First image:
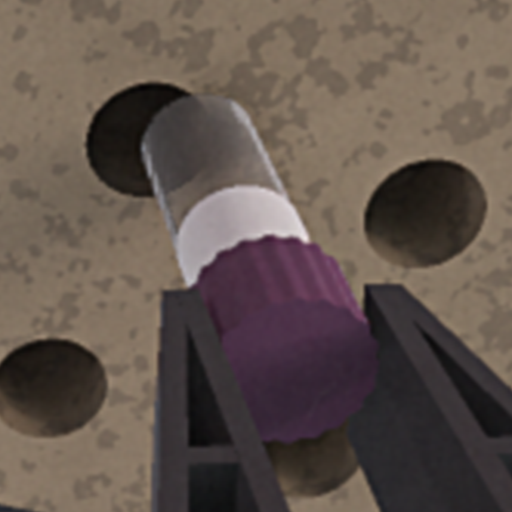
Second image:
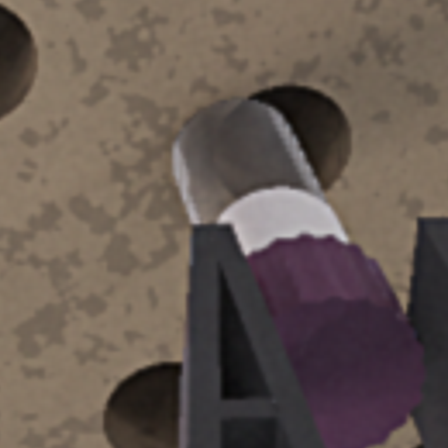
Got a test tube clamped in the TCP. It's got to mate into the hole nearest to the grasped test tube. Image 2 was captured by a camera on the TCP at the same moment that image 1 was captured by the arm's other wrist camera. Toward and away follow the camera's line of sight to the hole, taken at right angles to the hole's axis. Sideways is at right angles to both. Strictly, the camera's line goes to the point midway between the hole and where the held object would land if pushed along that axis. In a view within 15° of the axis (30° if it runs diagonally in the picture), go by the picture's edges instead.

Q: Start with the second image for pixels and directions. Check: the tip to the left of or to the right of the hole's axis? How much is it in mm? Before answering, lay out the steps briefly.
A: Tip at [231, 151], hole at [283, 148]
Gap along the axis ≈ 0.3 mm
Pushed straight in, it lands at [231, 149]
Its miss has a component of 48.1 px to the left
Scale that way ≈ 10.62 px/mm
Offset = 48.1 / 10.62 = 4.5 mm
So: left, 4.5 mm
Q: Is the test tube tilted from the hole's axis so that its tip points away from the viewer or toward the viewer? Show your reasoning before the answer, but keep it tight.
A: Tip at [231, 151]
30 mm back along its center line: [296, 300]
If it were straight, that would be at [298, 311]
The difference has a component of 10.7 px toward the viewer
At about 10.31 px/mm, that's 10.7 / 10.31 = 1.0 mm
Its back end leans asin(1.0 / 30) = 2° that way, so its tip points away from the viewer
So: away
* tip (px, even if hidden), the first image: [197, 140]
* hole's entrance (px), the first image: [148, 140]
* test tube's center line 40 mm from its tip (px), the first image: [285, 353]
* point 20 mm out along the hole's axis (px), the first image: [183, 230]
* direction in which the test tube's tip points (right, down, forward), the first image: [-0.05, -0.50, 0.86]
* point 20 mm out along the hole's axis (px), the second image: [330, 249]
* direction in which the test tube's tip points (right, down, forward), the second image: [-0.03, -0.42, 0.91]
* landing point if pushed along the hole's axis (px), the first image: [196, 139]
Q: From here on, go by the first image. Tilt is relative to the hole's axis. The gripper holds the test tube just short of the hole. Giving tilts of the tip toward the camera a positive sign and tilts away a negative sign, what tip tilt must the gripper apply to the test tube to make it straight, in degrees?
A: -2°
